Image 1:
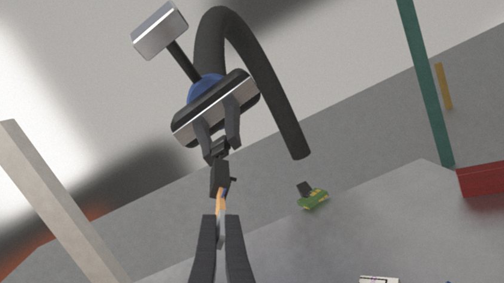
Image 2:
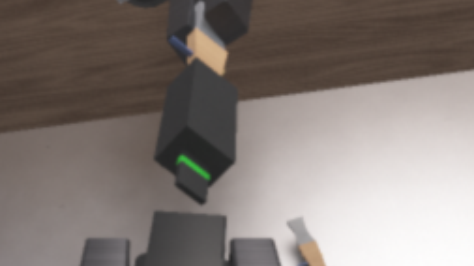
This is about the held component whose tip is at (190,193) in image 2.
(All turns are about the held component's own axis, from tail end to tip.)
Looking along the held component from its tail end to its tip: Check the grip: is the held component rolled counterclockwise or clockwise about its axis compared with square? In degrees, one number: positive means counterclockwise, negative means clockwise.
-14
